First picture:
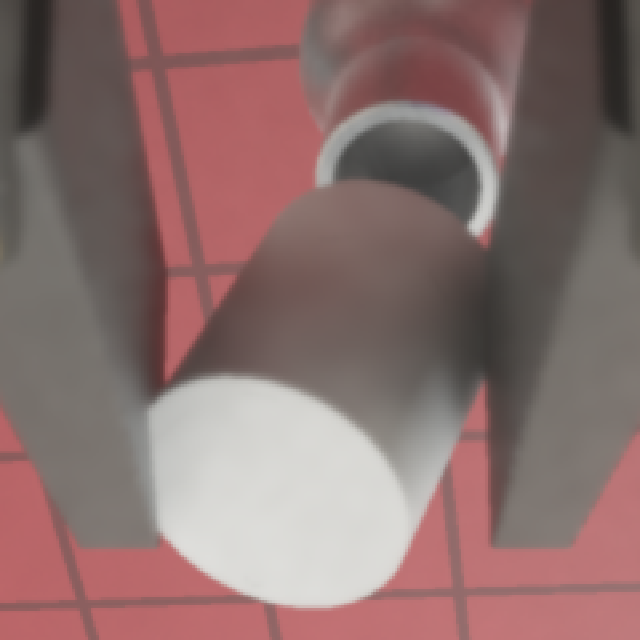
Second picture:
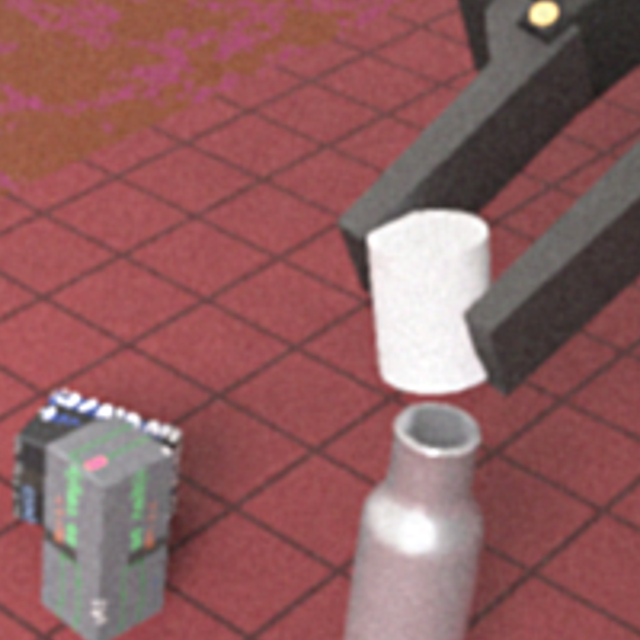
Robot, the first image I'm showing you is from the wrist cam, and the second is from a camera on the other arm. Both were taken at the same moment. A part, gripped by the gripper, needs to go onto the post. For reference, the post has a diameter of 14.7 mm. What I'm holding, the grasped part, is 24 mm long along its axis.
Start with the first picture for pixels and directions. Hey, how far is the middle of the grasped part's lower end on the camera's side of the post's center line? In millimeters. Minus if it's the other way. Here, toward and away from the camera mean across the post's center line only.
-2
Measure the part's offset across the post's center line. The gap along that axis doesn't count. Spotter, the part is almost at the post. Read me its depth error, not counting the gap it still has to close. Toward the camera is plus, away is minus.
-2 mm
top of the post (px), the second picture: [438, 427]
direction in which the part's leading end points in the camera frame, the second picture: [0.13, 0.91, 0.40]
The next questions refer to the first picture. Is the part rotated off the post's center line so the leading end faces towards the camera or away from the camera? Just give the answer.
towards
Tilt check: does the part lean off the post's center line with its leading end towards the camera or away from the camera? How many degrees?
towards, 3°
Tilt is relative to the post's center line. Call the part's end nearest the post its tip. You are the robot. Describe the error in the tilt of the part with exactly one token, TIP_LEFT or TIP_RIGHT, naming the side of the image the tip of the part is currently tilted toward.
TIP_RIGHT
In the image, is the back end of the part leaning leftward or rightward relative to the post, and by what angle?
Leftward, 13°
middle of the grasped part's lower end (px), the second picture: [438, 366]
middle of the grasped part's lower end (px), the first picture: [382, 293]
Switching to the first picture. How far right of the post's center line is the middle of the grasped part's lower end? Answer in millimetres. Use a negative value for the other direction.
-1
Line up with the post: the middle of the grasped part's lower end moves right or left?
right
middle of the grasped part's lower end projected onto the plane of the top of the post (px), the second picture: [428, 428]
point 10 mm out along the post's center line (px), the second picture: [445, 380]
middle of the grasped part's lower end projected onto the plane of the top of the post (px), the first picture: [394, 203]
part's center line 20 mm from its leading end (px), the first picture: [291, 456]
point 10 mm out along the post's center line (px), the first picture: [397, 255]
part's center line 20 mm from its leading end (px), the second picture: [429, 259]
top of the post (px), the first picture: [406, 188]
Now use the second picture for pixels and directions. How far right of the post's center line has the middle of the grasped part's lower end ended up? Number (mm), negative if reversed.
-2
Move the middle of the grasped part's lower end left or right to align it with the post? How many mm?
right, 2 mm
